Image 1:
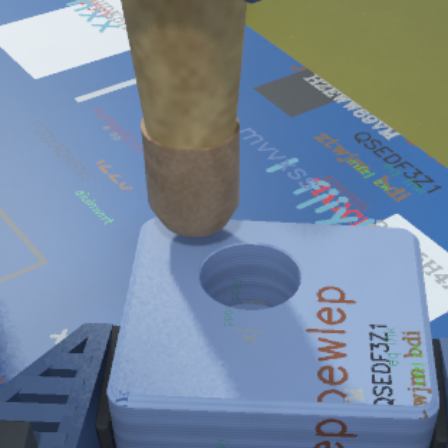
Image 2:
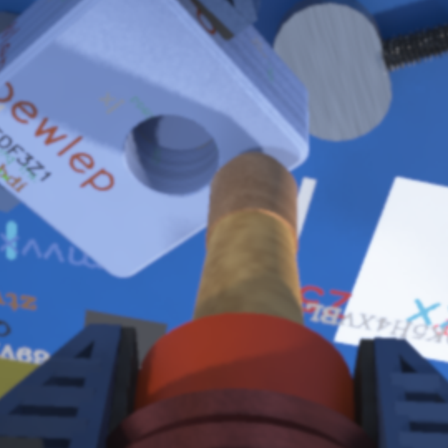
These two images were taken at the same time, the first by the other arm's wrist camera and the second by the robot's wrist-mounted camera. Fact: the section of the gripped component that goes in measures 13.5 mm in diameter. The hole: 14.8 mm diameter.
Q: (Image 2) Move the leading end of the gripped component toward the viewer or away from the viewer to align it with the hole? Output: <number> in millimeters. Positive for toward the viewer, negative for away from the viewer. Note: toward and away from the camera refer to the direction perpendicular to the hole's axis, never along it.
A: +0.4
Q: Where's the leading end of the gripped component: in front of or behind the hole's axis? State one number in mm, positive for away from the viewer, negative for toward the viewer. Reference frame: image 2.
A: +0.4
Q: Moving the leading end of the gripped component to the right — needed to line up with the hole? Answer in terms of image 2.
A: No
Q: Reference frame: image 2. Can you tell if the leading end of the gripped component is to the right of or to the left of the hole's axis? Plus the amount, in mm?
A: Right, 13.0 mm
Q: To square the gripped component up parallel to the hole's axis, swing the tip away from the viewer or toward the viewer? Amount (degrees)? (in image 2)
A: 0 degrees
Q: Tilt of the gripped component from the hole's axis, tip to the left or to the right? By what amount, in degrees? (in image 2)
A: 0 degrees
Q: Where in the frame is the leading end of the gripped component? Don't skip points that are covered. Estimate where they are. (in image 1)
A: [195, 216]
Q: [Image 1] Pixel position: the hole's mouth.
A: [250, 274]
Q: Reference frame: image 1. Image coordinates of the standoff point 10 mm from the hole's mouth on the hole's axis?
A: [251, 218]
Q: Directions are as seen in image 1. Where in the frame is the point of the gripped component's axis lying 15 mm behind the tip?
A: [190, 125]
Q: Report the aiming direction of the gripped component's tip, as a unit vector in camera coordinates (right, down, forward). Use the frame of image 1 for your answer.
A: [-0.06, 0.66, 0.75]
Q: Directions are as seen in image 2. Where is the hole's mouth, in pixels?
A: [171, 157]
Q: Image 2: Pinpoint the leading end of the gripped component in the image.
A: [254, 179]
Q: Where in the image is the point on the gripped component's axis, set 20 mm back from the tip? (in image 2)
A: [250, 267]
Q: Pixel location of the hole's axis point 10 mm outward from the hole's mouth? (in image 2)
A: [166, 198]
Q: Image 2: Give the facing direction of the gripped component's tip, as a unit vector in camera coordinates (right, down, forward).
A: [0.02, -0.79, 0.61]
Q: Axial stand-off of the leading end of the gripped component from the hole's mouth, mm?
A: 2.8 mm
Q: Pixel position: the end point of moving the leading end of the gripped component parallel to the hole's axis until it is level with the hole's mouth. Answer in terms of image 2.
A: [254, 168]
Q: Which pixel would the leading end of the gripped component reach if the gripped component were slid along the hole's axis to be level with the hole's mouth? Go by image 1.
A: [195, 231]
